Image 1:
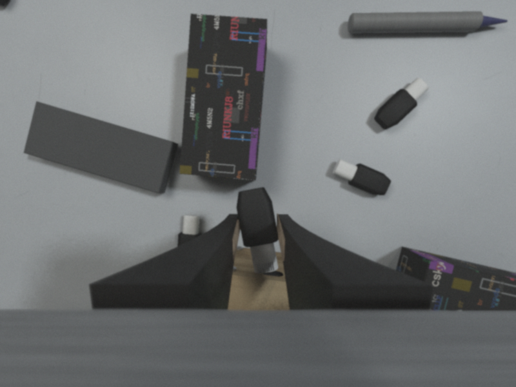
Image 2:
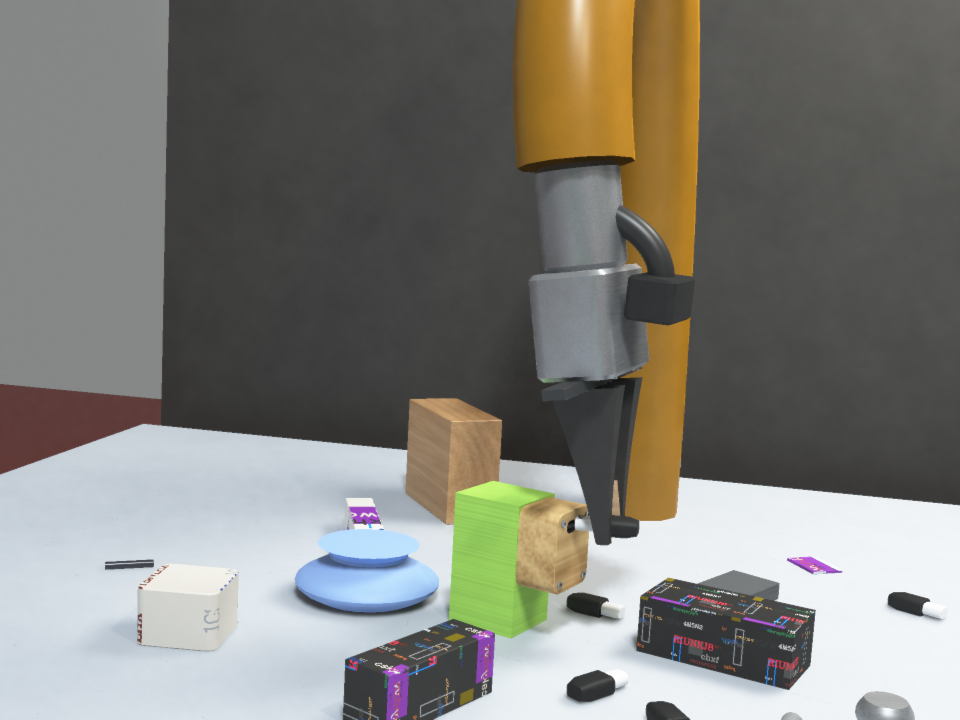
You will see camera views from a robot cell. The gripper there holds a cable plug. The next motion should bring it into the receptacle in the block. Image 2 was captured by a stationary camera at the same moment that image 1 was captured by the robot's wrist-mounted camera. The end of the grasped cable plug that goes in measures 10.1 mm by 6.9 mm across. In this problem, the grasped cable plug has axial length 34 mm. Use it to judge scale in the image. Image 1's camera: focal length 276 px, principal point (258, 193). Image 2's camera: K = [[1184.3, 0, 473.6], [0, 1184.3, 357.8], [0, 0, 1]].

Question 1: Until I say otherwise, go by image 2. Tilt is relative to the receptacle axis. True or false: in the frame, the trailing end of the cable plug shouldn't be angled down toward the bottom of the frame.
False
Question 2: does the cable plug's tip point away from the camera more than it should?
no
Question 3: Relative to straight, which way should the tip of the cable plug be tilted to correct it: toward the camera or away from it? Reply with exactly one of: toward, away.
away
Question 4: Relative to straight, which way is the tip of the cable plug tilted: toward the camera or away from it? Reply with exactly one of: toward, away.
toward
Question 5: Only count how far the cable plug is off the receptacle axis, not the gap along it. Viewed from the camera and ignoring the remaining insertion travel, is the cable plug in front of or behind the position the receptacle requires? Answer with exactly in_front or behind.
behind
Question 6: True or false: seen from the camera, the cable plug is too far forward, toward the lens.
False
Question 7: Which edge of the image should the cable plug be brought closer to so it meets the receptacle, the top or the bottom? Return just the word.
bottom
